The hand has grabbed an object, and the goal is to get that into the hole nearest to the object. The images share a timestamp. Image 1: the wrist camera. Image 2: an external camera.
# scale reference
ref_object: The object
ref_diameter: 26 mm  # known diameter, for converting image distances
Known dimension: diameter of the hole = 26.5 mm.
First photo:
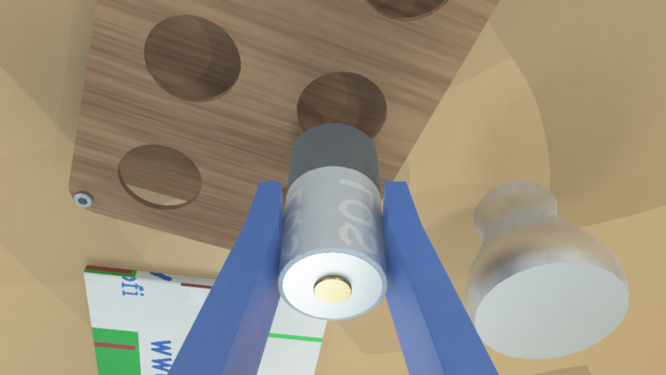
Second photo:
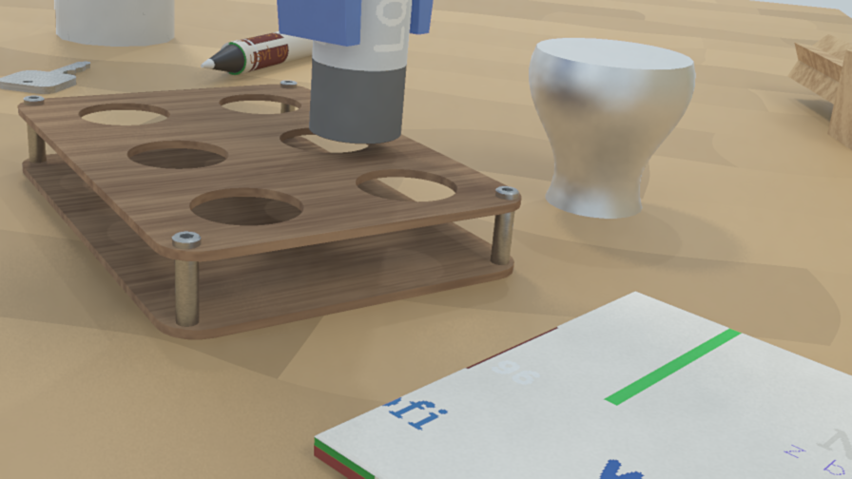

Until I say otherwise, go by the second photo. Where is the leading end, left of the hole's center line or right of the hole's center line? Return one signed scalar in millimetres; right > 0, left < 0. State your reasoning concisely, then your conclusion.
Leading end at [355, 131], hole at [325, 139]
Gap along the axis ≈ 5.6 mm
Pushed straight in, it lands at [354, 150]
Its miss has a component of 29.5 px right
Scale that way ≈ 3.49 px/mm
Offset = 29.5 / 3.49 = 8.5 mm
Answer: +8.5
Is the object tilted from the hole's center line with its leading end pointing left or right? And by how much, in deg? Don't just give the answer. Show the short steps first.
Leading end at [355, 131]
30 mm back along its center line: [361, 24]
If it were straight, that would be at [360, 24]
The difference has a component of 1.3 px right
At about 3.7 px/mm, that's 1.3 / 3.7 = 0.4 mm
Its rear end leans asin(0.4 / 30) = 1° that way, so its leading end points left
Answer: left, 1°
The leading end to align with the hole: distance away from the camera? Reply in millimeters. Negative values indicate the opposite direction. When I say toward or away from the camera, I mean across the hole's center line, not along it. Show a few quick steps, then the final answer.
The second photo: leading end at [355, 131], hole at [325, 139]
The first photo: leading end at [333, 158], hole at [341, 112]
Let g be the gap along the axis, d the offset away from the second photo's camera, and s the offset to the right in the second photo
s ≈ 8.5 mm
In the second photo it looks 2.7 mm out along the axis: 0.96 g + 0.27 d = 2.7
In the first photo it looks -2.6 mm across the axis (right is positive): 0.79 d + 0.61 s = -2.6
Solving: g = 5.6 mm, d = -9.9 mm
Answer: +9.9
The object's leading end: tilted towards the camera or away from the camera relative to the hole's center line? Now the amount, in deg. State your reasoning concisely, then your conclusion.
If it were straight, the object would be seen about 75° from end-on
It's seen about 74° from end-on
Its rear end leans 75 - 74 = 1° towards the camera, so its leading end points away from the camera
Answer: away, 1°
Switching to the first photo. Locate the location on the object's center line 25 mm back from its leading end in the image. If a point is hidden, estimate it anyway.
[333, 215]
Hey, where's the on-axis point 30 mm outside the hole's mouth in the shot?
[342, 175]
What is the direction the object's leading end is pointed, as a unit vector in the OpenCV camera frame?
[0.01, -0.64, 0.77]
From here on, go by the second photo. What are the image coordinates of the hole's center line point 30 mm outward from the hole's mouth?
[329, 36]
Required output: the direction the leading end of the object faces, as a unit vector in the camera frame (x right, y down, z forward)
[-0.09, 0.92, 0.37]
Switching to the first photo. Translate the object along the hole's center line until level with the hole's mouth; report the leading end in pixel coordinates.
[333, 147]
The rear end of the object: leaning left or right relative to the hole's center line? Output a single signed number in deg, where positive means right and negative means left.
0
